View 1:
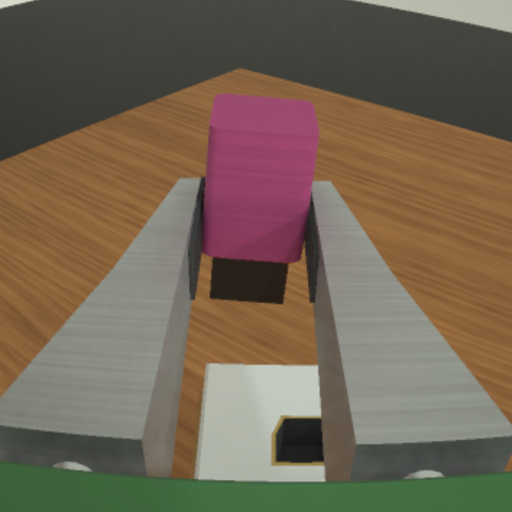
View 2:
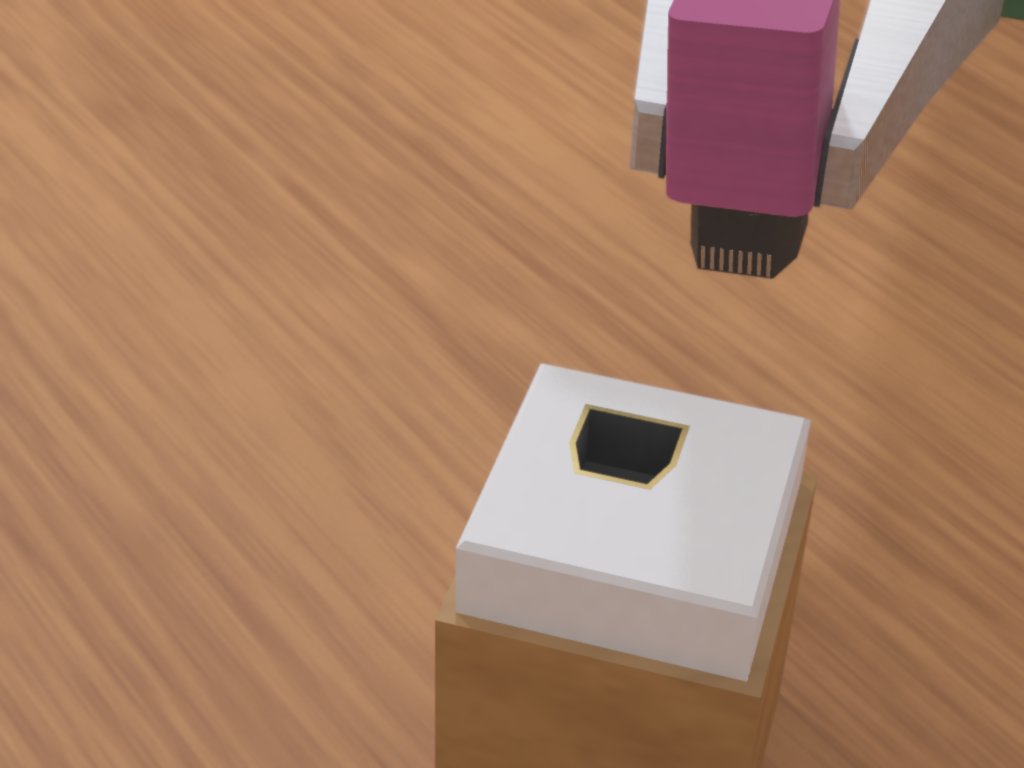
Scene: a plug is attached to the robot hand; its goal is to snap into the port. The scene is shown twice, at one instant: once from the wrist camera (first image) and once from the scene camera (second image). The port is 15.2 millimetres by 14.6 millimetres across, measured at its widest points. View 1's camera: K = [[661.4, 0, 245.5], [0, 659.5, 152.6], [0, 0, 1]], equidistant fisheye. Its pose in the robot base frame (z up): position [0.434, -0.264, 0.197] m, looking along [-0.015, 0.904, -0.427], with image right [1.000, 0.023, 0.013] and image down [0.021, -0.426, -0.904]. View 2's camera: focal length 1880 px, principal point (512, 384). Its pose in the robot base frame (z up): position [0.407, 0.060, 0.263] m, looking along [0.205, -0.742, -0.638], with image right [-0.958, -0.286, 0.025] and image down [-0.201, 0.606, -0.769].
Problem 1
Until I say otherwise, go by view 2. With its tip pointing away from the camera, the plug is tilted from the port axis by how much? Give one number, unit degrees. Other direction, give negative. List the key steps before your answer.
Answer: If it were straight, the plug would be seen about 55° from end-on
It's seen about 56° from end-on
Its top leans 56 - 55 = 1° further from the camera, so its tip points nearer to the camera
Answer: -1

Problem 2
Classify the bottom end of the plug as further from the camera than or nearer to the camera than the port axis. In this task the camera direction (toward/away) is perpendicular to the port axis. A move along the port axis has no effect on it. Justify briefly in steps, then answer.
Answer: View 2: tip at (745, 246), port at (624, 447)
View 1: tip at (246, 281), port at (306, 440)
Let g be the gap along the axis, d the offset away from view 2's camera, and s the offset to the right in view 2
s ≈ 14.3 mm
In view 2 it looks 28.9 mm out along the axis: 0.75 g + 0.66 d - 0.02 s = 28.9
In view 1 it looks 31.5 mm out along the axis: 0.64 g - 0.73 d - 0.22 s = 31.5
Solving: g = 45.5 mm, d = -7.5 mm
Answer: nearer

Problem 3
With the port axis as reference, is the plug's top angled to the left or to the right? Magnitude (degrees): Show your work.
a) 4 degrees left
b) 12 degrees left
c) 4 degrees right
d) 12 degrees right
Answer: Tip at (745, 246)
30 mm back along its center line: (753, 50)
If it were straight, that would be at (770, 52)
The difference has a component of 16.7 px to the left
At about 7.94 px/mm, that's 16.7 / 7.94 = 2.1 mm
Its top leans asin(2.1 / 30) = 4° that way, so its tip points to the right
Answer: a
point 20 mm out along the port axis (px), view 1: (312, 384)
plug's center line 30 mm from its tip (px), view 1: (260, 153)
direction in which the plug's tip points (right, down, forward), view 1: [-0.08, 0.90, 0.42]
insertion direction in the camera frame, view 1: [-0.01, 0.90, 0.43]
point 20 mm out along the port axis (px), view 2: (633, 347)
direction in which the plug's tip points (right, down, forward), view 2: [0.04, 0.78, 0.62]
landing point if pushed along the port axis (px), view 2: (714, 489)
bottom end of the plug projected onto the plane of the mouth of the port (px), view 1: (244, 424)
